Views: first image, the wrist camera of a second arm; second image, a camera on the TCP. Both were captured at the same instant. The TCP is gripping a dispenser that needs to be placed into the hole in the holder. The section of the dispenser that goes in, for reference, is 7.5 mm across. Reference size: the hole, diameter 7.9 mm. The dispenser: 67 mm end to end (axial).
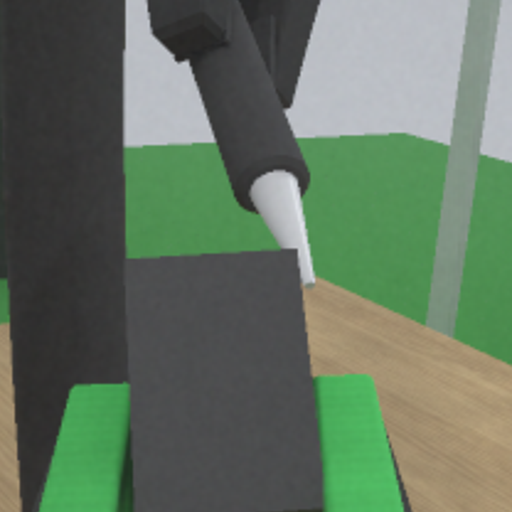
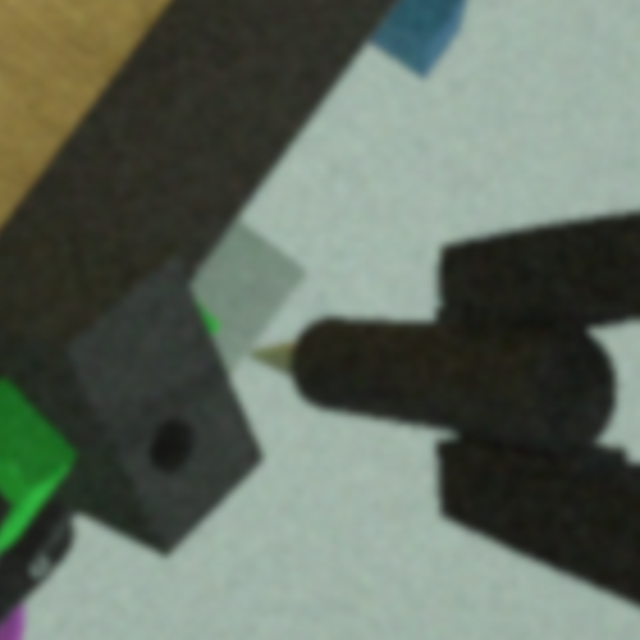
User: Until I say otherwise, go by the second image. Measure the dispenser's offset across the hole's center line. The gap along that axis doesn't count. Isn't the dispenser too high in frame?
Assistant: Yes
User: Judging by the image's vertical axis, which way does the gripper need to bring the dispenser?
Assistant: Down
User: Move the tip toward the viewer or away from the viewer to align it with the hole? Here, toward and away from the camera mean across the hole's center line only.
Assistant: toward
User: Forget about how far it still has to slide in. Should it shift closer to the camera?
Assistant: Yes
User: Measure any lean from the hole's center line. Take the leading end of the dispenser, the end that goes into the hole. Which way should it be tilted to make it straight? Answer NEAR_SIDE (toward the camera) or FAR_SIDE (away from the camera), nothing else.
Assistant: NEAR_SIDE
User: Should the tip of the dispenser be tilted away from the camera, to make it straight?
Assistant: No
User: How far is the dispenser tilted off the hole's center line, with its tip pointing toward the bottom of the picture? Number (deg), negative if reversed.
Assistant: 4
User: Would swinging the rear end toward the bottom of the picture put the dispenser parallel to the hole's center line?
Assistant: yes
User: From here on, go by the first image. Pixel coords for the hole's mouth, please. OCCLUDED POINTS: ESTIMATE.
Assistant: (191, 299)
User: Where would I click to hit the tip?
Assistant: (310, 285)
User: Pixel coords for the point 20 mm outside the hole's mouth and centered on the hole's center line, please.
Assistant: (182, 168)
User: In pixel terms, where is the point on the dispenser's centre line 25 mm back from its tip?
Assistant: (265, 167)
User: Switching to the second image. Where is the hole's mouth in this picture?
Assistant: (171, 445)
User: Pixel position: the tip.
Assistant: (254, 354)
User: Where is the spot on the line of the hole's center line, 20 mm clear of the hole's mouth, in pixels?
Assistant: (276, 487)
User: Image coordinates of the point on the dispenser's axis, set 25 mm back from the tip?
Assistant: (347, 365)
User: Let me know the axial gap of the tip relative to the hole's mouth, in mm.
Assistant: 2
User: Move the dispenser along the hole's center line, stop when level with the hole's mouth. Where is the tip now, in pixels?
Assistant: (242, 351)
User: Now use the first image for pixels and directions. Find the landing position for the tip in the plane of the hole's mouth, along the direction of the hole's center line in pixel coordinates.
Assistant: (312, 301)
